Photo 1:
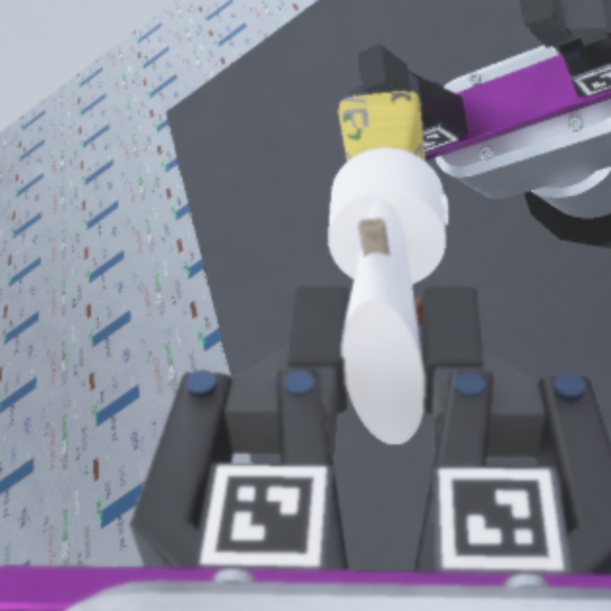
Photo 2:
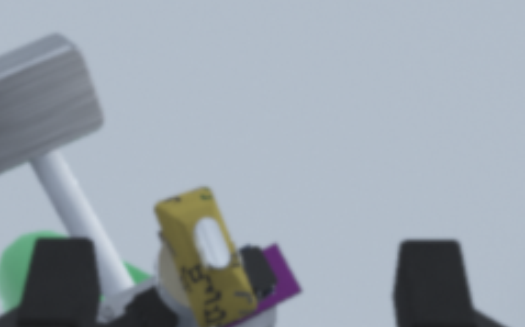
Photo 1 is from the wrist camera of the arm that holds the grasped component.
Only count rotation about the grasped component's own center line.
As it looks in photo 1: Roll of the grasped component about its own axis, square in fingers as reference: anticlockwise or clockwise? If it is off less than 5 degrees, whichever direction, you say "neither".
Anticlockwise
